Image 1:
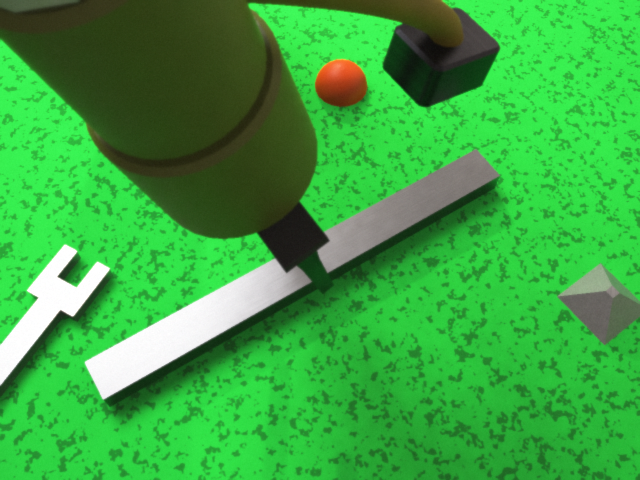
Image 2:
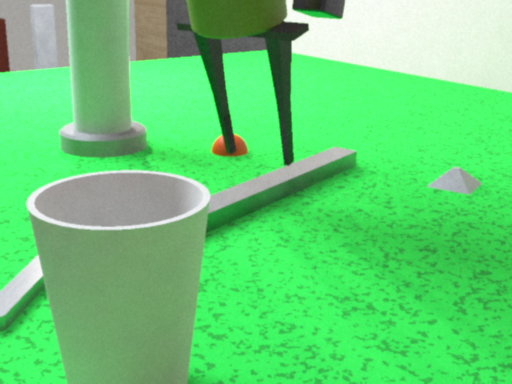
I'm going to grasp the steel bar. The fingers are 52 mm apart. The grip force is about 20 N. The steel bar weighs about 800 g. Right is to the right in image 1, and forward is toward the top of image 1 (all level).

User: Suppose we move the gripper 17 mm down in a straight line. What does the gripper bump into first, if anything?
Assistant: Nothing
